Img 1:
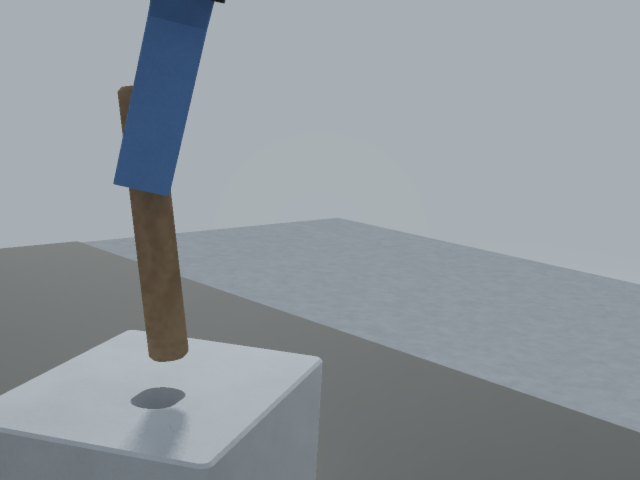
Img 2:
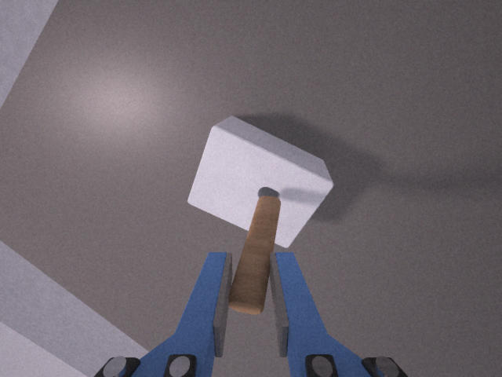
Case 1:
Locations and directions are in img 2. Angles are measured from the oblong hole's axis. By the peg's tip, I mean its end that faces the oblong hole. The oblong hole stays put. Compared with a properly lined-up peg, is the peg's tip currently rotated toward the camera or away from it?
The tip is rotated 8° toward the camera.

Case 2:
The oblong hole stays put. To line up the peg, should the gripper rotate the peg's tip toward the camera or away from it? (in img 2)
Rotate the tip 8° away from the camera.

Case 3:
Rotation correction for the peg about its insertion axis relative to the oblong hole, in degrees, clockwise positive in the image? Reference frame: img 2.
+25

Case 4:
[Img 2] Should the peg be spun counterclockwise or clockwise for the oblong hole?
Clockwise

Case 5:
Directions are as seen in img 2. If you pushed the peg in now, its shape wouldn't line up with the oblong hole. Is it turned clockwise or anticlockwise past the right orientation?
It's turned anticlockwise past it.

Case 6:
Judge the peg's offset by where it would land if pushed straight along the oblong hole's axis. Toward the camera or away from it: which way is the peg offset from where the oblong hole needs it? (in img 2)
Toward

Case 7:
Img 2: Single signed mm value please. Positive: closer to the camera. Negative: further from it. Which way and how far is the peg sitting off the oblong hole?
3

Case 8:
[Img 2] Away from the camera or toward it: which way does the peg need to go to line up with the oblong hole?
away

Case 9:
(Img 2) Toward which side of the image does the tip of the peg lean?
Right

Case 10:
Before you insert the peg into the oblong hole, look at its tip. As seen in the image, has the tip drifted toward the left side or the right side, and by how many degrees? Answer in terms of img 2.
The right side, 2 degrees
